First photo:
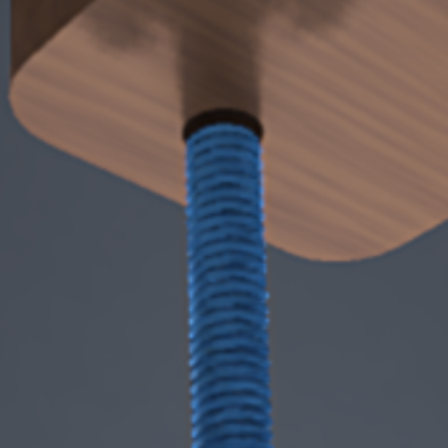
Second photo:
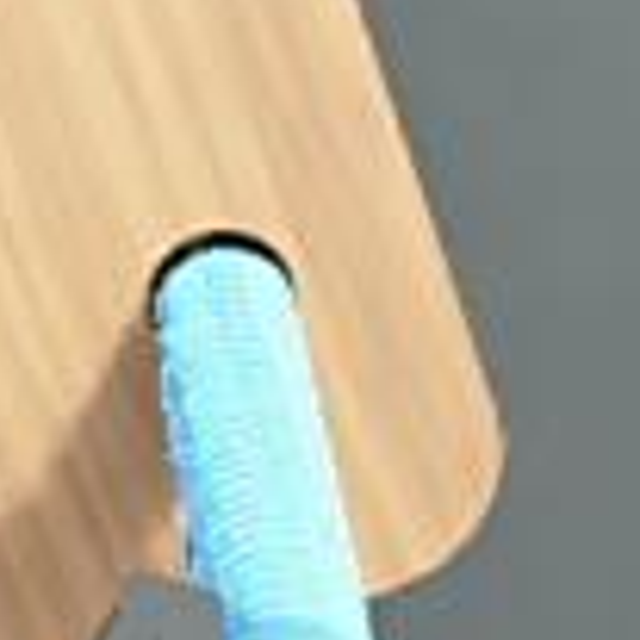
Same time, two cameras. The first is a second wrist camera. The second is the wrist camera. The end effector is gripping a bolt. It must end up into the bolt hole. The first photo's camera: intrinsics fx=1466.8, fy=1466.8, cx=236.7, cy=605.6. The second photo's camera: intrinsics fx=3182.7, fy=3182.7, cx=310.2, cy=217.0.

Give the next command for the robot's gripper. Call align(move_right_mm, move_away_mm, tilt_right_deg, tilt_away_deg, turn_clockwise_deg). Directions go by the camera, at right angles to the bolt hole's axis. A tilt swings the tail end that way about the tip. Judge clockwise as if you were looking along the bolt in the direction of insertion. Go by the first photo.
align(0.0, 0.1, 0, 0, 0)
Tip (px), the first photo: (223, 145)
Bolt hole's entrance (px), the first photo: (222, 133)
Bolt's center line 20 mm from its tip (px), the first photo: (228, 320)
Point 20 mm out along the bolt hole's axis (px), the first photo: (228, 307)
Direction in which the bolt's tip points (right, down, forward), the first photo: [-0.03, -0.95, 0.30]
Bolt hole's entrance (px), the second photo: (221, 298)
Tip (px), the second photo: (222, 311)
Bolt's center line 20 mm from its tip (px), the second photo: (254, 483)
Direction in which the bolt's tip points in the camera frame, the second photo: [-0.11, -0.41, 0.91]
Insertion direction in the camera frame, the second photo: [-0.11, -0.41, 0.90]
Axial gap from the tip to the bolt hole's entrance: 1.5 mm
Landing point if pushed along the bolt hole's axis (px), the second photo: (220, 299)
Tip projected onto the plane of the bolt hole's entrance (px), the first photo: (222, 133)
